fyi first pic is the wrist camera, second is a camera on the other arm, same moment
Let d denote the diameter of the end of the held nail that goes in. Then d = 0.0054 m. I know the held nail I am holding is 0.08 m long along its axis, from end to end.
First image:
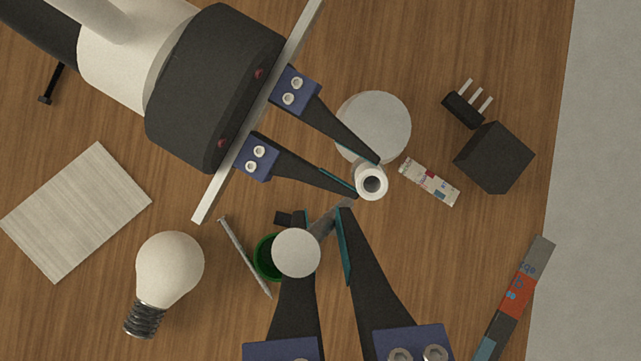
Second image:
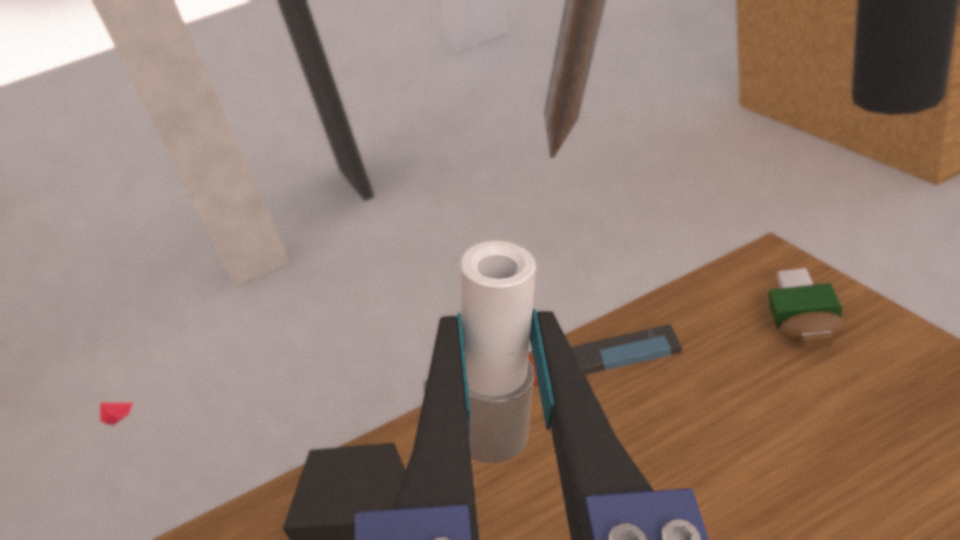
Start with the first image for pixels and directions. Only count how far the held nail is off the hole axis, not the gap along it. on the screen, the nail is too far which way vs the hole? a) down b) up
a
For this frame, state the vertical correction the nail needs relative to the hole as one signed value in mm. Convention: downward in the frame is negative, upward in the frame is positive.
+2 mm
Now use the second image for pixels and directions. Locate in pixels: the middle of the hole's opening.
(497, 261)
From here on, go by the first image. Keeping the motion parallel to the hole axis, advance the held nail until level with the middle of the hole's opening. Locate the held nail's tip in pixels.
(349, 190)
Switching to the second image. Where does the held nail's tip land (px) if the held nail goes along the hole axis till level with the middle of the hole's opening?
(540, 284)
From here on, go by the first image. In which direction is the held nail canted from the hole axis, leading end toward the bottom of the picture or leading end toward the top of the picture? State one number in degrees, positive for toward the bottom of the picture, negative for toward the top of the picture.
1
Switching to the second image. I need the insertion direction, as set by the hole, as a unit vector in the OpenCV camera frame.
[-0.02, 0.79, 0.61]
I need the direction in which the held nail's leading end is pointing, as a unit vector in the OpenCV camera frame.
[-0.10, 0.68, 0.72]
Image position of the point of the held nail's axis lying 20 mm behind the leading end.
(576, 43)
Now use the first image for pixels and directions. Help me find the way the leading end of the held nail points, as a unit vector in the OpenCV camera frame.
[0.21, -0.11, 0.97]
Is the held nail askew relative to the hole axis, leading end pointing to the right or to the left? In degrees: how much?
right, 10 deg
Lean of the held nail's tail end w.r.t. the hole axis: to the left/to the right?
left
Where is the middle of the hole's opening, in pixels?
(372, 184)
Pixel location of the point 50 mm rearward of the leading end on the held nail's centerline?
(322, 227)
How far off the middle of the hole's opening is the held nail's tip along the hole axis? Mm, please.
26 mm
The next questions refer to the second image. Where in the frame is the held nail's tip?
(552, 156)
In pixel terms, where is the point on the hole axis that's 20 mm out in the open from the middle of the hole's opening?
(502, 168)
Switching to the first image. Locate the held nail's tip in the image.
(350, 200)
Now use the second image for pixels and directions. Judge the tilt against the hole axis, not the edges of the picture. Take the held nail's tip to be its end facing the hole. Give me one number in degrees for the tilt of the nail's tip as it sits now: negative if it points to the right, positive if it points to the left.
+5°
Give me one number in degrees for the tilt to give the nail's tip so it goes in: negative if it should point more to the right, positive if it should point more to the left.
-5°
